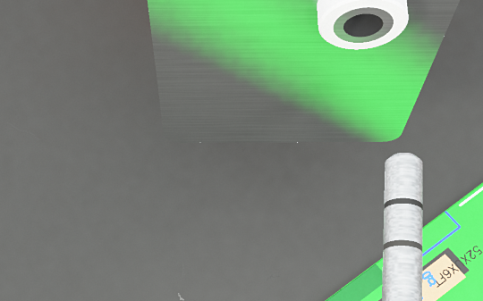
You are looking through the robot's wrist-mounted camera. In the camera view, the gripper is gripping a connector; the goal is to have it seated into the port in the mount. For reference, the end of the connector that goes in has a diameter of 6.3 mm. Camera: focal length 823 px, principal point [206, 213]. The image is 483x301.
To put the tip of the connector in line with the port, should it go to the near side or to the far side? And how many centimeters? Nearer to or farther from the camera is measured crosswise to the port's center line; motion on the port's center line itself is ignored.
Near side, 1.26 cm
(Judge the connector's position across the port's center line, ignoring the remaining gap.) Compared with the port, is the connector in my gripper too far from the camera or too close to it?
It's too far from the camera.
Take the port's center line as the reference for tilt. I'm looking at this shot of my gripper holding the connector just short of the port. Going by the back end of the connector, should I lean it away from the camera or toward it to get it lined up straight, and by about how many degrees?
Away from the camera, 2°
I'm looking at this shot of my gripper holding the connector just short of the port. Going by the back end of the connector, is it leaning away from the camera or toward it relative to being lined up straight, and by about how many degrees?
Toward the camera, 2°
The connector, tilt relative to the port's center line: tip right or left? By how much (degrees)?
Right, 6°
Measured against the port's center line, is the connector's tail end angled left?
Yes
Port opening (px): [363, 25]
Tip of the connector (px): [403, 158]
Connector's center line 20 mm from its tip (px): [402, 267]
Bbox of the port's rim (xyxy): [343, 13, 383, 36]
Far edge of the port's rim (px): [364, 36]
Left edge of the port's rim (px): [343, 28]
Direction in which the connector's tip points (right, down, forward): [0.10, -0.92, 0.39]
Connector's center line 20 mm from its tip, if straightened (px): [415, 267]
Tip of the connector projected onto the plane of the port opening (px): [393, 61]
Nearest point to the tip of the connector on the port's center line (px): [372, 127]
